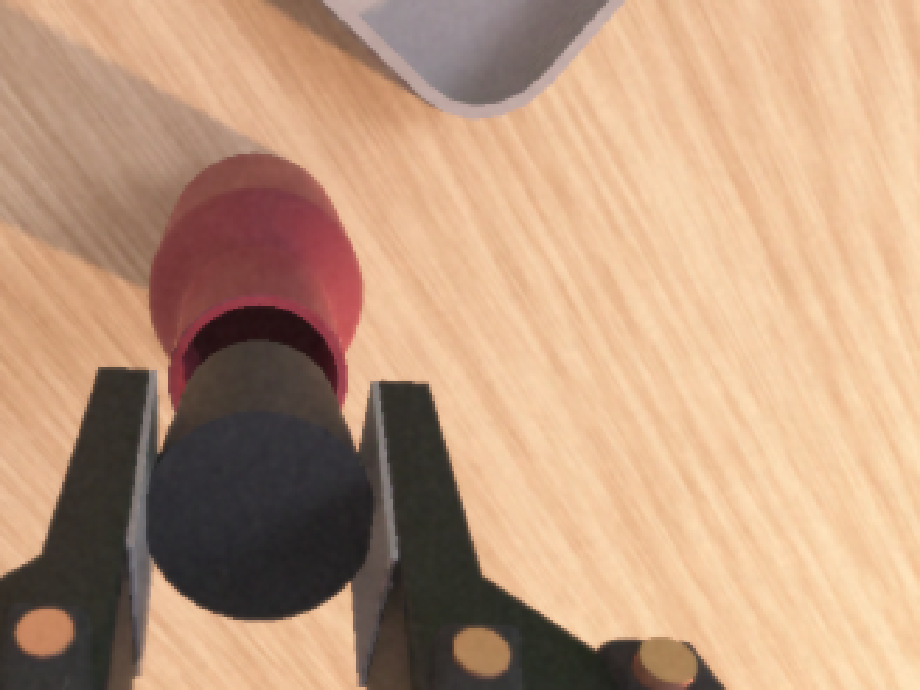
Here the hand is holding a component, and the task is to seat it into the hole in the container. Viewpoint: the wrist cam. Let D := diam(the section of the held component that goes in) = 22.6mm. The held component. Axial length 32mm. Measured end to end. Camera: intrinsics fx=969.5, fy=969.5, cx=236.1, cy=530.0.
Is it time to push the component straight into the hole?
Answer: Yes. It's lined up and straight, so slide it straight in.
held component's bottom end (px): (258, 418)
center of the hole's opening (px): (258, 384)
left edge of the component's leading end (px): (179, 420)
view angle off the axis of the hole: 19 deg
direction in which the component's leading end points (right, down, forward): [0.02, -0.44, 0.90]
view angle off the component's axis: 19 deg
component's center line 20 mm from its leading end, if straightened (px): (259, 481)
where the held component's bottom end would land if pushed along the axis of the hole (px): (257, 383)
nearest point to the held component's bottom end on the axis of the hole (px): (259, 418)
